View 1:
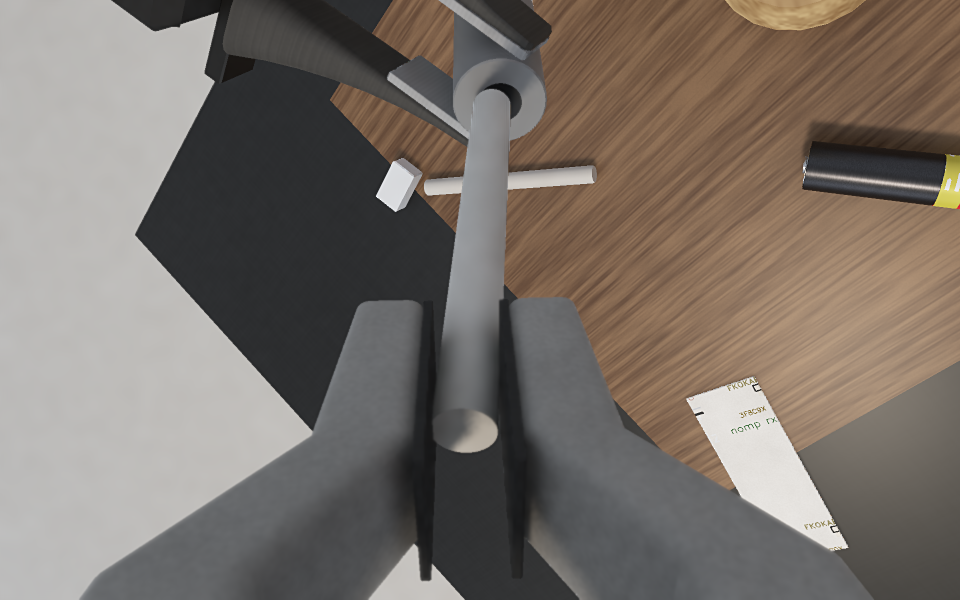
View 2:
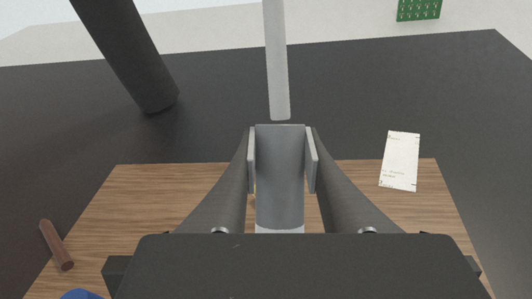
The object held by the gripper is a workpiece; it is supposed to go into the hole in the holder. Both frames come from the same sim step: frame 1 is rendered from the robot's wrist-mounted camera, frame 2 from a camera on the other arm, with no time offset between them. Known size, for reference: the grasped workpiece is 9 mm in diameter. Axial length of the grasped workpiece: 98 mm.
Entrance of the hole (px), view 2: x=280, y=124
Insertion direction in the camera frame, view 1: [-0.02, -0.73, 0.68]
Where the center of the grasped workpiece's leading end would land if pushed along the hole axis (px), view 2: x=280, y=124

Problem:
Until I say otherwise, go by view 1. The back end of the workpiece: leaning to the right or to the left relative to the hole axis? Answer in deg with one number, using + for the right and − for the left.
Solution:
-3

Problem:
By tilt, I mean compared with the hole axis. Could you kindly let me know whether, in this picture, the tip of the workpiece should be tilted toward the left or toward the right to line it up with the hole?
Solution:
The tip should be tilted toward the left.
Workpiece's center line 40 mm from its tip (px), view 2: x=274, y=24
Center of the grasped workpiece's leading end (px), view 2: x=280, y=119
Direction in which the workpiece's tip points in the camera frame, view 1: [0.05, -0.65, 0.76]
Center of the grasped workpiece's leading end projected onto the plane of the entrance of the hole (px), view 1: x=491, y=100

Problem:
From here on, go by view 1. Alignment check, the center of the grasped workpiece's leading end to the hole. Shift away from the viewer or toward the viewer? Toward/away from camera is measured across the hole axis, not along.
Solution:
Away
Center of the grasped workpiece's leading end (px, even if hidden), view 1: x=492, y=105
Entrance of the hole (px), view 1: x=499, y=103
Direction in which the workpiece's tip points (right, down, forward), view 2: [0.07, 0.98, 0.19]

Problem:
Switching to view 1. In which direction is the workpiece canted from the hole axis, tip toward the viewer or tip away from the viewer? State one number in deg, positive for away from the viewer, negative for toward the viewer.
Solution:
7
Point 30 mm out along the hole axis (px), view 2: x=280, y=56
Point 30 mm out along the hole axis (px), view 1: x=505, y=180
